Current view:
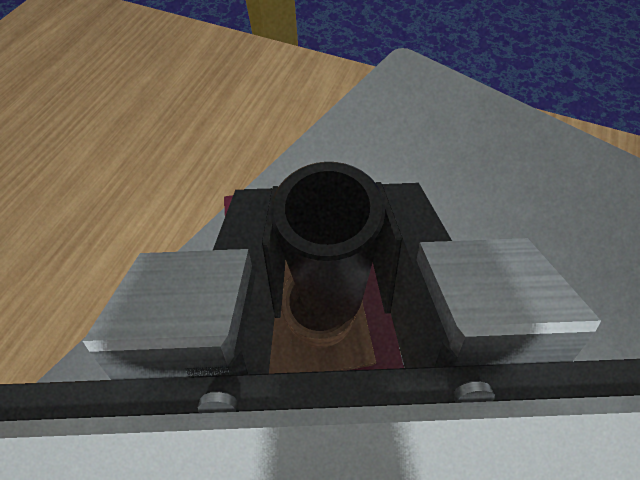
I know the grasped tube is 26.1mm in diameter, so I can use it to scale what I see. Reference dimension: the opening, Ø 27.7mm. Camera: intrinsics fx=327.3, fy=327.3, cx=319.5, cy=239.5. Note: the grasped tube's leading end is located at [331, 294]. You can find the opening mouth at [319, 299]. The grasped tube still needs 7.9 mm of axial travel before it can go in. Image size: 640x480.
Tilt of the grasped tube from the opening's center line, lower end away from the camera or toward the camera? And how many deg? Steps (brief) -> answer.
Lower end at [331, 294]
50 mm back along its center line: [329, 247]
If it were straight, that would be at [335, 246]
The difference has a component of 0.7 px toward the camera
At about 3.15 px/mm, that's 0.7 / 3.15 = 0.2 mm
Its upper end leans asin(0.2 / 50) = 0° that way
So: 0°
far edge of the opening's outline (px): [320, 270]
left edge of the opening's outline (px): [289, 298]
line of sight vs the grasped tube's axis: 16°
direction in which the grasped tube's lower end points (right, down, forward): [0.05, 0.42, 0.90]
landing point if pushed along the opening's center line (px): [331, 299]
